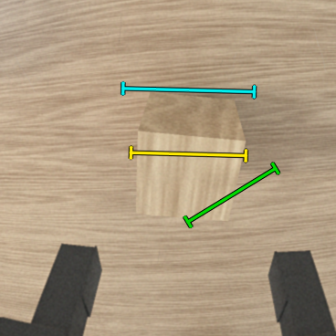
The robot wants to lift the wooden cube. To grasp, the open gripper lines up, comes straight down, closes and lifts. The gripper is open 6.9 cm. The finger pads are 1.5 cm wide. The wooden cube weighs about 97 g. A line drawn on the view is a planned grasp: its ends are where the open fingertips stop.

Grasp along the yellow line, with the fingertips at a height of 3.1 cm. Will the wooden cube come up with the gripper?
Yes.
